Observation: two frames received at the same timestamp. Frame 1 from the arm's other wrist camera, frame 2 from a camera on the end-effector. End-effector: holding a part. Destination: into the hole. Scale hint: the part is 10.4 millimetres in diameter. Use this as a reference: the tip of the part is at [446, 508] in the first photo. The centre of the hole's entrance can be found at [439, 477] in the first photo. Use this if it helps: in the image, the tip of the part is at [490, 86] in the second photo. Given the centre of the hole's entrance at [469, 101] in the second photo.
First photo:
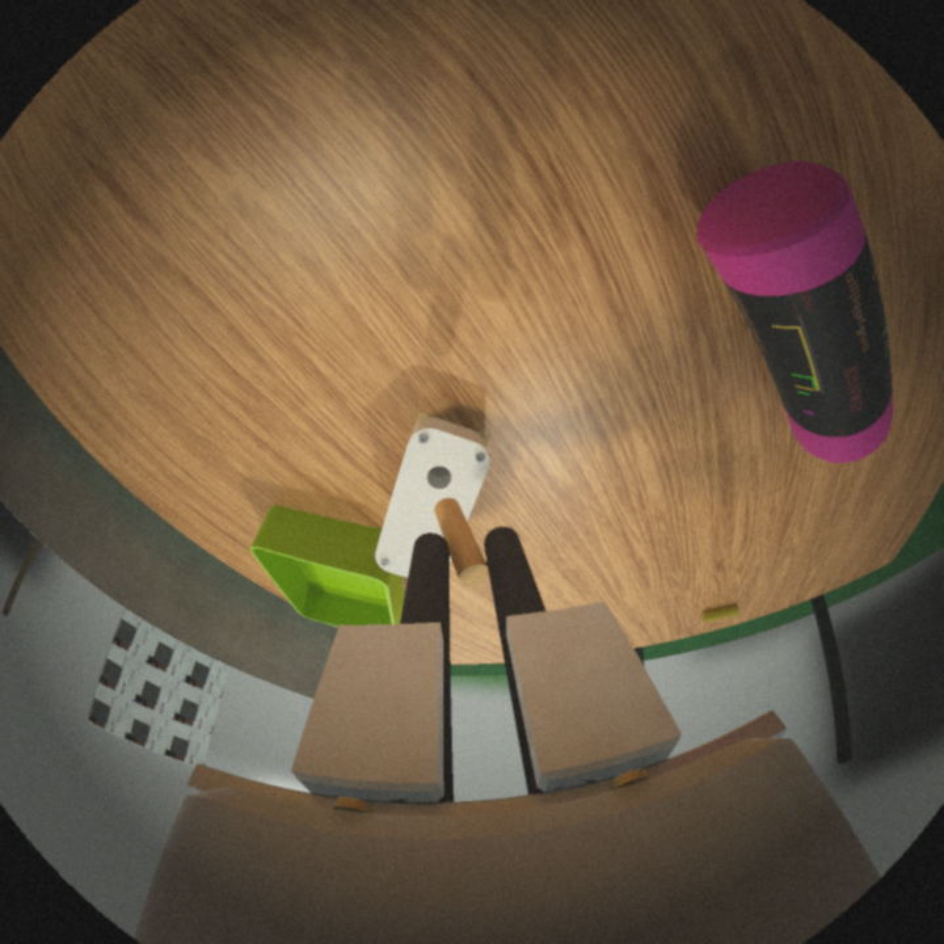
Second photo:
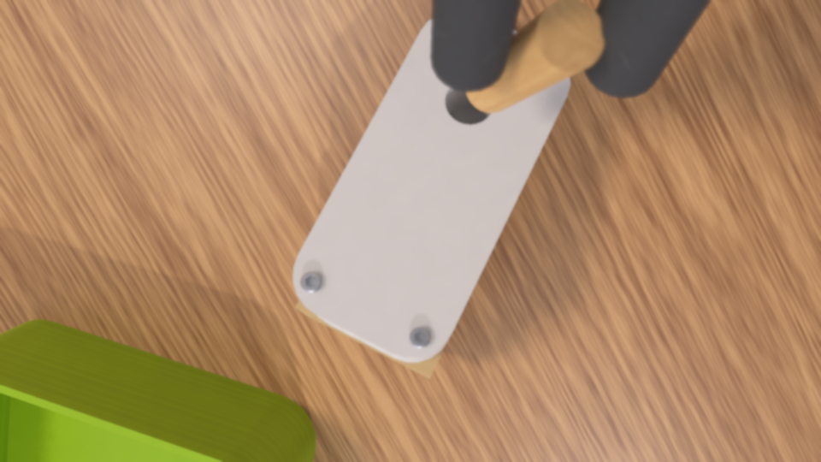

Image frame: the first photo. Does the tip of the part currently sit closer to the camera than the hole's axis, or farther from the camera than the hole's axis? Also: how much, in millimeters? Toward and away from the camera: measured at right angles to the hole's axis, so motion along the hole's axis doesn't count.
Farther, 5.1 mm
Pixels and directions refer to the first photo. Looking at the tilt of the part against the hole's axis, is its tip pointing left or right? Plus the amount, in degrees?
Left, 14.4°
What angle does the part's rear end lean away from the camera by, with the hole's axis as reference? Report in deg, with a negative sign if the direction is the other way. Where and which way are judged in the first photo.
11.0
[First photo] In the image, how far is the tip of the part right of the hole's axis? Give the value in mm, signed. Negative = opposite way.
3.6
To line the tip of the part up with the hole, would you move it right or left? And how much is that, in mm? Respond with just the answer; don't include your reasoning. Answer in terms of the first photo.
Left, 3.6 mm
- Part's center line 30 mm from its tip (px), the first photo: [468, 561]
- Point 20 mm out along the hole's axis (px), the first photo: [438, 496]
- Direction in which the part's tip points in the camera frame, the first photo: [-0.29, -0.51, 0.81]
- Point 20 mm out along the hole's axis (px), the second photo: [476, 59]
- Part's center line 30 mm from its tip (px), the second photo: [552, 47]
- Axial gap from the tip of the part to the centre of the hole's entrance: 20.0 mm
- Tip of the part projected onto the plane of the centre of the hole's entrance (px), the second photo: [482, 125]
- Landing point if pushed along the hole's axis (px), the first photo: [447, 488]
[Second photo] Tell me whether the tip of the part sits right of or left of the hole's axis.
Right
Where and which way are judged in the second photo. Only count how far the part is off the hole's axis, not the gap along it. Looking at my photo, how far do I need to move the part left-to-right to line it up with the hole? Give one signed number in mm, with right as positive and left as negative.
-3.7 mm
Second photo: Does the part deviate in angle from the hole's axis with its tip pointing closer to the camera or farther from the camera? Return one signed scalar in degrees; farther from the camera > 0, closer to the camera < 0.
10.7
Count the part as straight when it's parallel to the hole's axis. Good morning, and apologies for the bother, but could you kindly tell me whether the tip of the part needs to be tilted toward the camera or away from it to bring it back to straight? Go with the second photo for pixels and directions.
Toward
